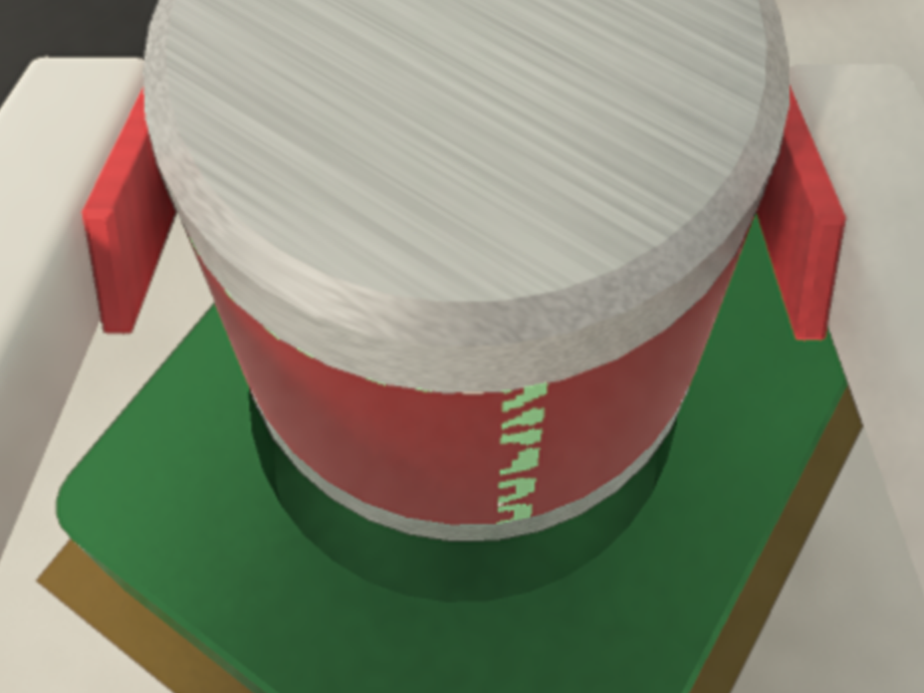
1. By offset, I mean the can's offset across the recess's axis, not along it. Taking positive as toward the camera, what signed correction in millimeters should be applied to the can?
-0.7 mm
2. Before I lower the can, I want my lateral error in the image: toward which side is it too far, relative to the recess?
The right.
